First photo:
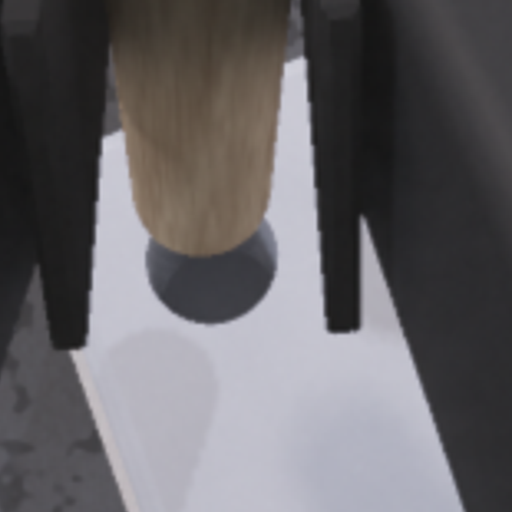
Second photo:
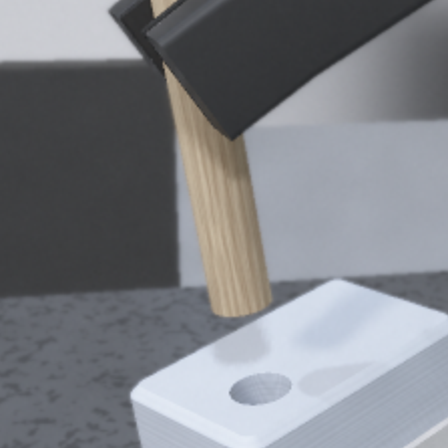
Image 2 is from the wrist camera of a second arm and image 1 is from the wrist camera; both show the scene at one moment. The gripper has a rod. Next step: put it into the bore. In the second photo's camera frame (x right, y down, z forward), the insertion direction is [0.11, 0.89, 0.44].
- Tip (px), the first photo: [201, 186]
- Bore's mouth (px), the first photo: [212, 257]
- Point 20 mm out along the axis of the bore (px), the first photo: [200, 185]
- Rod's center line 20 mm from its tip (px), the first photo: [200, 91]
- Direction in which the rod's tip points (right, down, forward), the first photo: [-0.07, 0.49, 0.87]
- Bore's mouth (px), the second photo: [260, 388]
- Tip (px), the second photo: [241, 303]
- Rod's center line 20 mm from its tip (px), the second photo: [221, 193]
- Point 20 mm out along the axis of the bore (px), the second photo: [243, 287]
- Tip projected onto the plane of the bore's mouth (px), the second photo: [256, 389]
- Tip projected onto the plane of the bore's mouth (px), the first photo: [211, 247]
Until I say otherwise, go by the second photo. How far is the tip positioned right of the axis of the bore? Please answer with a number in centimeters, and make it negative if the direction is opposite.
-0.1
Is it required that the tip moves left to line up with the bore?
No
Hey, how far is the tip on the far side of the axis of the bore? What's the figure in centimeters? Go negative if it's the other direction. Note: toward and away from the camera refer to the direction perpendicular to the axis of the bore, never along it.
0.0
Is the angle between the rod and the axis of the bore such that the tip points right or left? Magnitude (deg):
0.9° right
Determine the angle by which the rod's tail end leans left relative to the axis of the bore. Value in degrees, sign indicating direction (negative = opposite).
0.9
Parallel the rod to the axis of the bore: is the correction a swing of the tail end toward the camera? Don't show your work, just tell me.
Yes
